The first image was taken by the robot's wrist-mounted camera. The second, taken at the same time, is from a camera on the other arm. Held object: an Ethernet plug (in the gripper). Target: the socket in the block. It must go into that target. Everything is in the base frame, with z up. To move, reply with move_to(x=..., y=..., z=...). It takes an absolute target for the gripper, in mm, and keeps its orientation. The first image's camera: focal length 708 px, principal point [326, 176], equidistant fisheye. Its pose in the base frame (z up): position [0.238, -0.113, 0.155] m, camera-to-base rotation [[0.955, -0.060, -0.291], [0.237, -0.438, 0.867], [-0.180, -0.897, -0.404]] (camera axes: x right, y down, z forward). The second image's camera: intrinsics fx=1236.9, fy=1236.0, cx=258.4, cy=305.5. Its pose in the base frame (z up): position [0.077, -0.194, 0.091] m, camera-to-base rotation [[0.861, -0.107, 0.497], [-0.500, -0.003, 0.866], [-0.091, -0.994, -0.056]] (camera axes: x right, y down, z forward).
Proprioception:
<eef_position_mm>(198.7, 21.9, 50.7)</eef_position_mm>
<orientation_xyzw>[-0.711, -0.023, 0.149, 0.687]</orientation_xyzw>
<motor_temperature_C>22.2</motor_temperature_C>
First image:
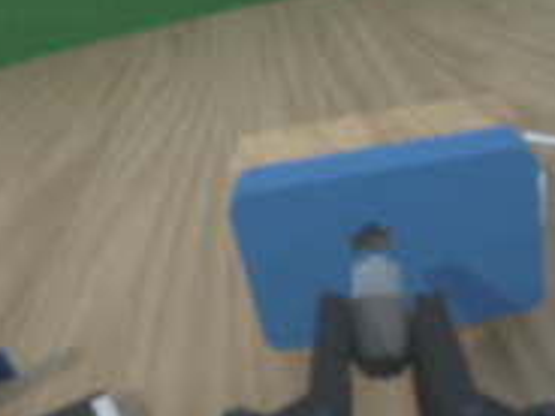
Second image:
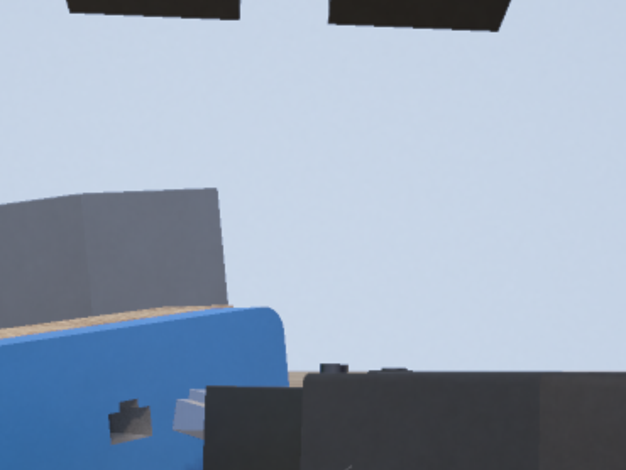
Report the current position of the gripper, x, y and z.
(198.7, 21.9, 50.7)

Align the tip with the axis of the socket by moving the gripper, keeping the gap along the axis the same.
move_to(x=198.5, y=21.8, z=47.4)

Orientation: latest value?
[-0.711, -0.023, 0.149, 0.687]
